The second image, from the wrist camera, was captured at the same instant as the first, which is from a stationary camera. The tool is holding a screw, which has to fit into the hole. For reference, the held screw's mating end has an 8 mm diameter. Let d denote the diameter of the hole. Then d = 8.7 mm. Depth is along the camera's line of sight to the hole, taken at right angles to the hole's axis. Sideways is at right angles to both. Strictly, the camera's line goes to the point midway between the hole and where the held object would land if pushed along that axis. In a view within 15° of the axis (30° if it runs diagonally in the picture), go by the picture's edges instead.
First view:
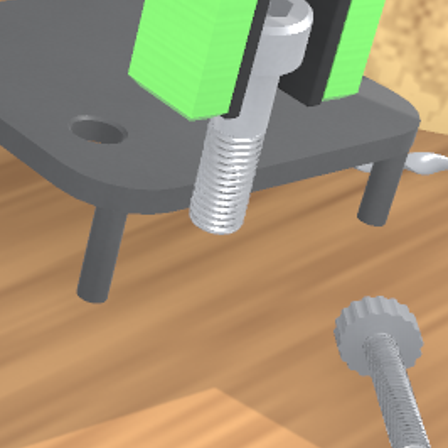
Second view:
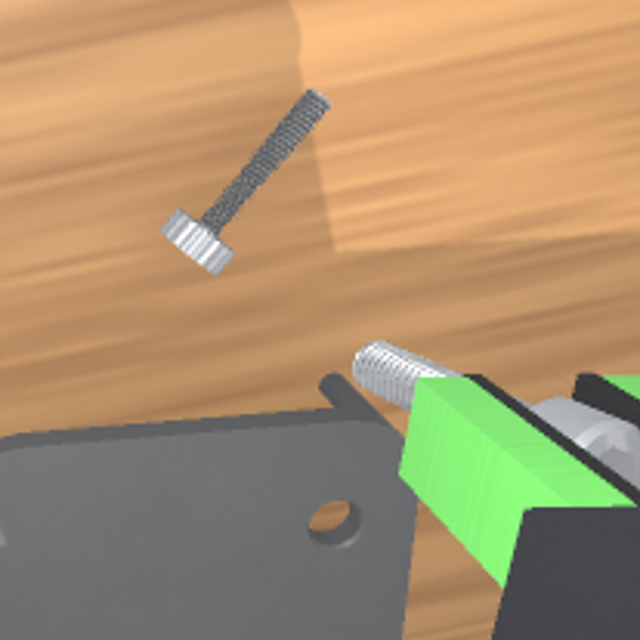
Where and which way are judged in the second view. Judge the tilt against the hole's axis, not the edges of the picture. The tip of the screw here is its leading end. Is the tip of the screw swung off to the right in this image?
No.
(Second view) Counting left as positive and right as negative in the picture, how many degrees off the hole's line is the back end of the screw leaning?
-11.9°
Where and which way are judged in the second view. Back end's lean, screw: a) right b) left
a
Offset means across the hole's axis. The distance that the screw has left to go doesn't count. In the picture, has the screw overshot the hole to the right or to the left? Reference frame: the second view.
It has overshot to the right.
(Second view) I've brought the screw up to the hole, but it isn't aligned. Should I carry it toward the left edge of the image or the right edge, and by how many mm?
The left edge, 21.1 mm
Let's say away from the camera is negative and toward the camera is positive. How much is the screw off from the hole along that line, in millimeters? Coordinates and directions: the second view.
+21.2 mm
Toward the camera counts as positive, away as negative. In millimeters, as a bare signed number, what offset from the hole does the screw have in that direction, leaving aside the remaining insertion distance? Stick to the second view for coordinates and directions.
21.2
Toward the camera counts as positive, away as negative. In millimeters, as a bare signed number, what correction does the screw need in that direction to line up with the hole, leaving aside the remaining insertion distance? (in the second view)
-21.2
